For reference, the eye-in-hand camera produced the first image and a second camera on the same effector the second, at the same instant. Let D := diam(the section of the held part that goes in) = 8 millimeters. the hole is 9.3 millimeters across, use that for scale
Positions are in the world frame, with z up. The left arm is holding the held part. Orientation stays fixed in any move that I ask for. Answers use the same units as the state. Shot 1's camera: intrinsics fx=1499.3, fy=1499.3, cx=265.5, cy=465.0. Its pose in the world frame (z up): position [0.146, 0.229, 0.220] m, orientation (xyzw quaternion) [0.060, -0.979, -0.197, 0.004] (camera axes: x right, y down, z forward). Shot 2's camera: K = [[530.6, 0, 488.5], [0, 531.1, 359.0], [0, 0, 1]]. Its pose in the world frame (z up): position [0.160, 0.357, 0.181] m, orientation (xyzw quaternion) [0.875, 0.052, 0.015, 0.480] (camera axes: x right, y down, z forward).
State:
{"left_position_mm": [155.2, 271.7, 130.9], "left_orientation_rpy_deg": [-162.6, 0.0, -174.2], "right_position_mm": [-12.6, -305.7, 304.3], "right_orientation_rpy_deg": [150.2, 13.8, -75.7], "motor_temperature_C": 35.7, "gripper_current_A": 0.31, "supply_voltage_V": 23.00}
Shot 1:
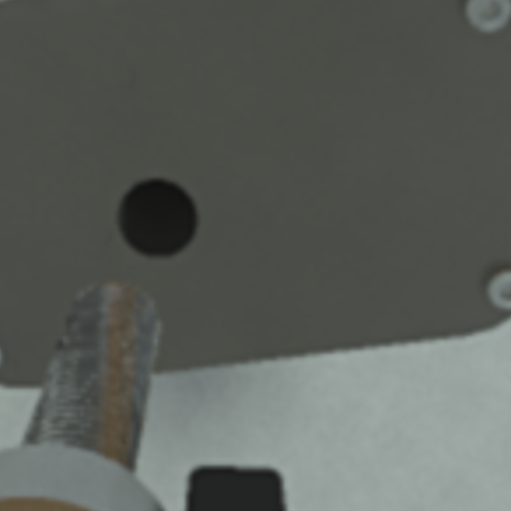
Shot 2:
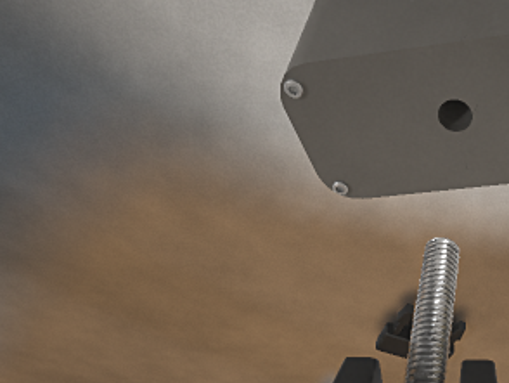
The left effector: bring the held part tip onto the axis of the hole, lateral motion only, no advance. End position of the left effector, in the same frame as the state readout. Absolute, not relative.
[155.2, 273.7, 130.9]
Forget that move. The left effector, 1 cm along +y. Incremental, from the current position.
[0.0, 10.0, 0.0]
